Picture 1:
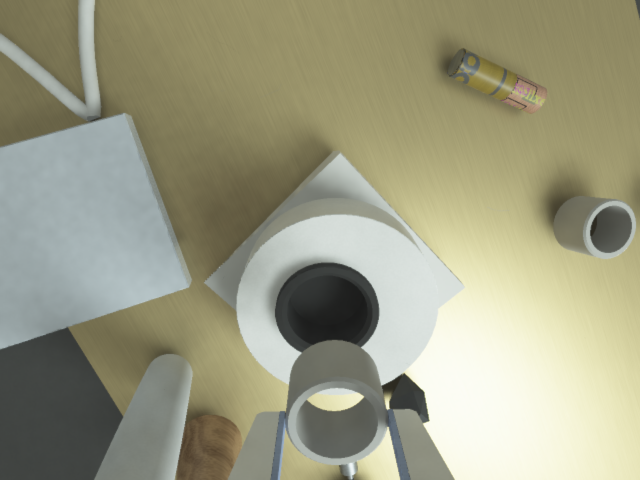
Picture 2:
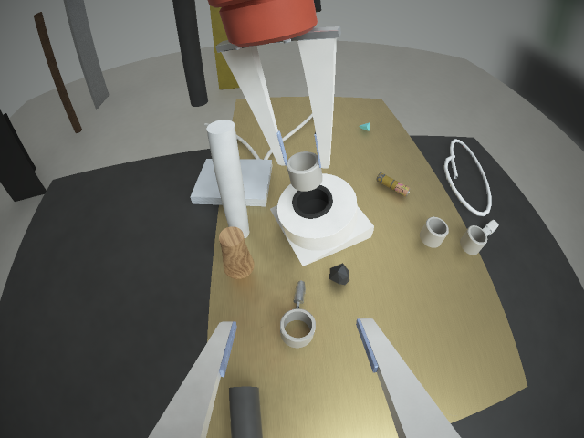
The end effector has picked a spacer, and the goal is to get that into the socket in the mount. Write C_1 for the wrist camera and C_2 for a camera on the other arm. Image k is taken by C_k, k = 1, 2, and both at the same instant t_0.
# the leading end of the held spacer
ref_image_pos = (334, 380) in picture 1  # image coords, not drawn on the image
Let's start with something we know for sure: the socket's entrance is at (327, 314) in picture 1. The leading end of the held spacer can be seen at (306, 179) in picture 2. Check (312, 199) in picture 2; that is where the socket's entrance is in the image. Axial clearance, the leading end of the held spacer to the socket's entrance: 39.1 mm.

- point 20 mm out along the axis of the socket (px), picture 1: (328, 339)
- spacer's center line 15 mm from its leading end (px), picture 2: (304, 168)
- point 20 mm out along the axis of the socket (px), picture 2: (309, 188)
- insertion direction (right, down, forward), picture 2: [0.22, 0.55, 0.81]
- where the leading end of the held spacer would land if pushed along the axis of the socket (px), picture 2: (312, 203)
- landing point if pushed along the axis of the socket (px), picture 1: (331, 324)
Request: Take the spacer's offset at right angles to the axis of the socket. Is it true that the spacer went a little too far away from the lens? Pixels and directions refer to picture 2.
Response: No
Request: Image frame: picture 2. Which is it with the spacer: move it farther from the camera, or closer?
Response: Move it farther from the camera, 5.2 mm.
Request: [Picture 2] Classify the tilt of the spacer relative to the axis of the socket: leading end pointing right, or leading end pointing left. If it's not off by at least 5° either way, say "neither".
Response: neither
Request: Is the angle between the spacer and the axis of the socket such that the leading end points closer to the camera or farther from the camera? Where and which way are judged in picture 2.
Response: closer
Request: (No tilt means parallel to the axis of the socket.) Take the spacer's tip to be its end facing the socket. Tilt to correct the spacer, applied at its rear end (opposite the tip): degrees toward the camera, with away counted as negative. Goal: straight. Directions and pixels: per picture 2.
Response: 4°
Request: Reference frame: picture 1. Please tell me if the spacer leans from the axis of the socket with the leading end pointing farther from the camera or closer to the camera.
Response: farther
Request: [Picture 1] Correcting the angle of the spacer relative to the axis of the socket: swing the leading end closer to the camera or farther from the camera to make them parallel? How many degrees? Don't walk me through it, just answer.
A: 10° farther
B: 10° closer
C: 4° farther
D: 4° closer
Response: D
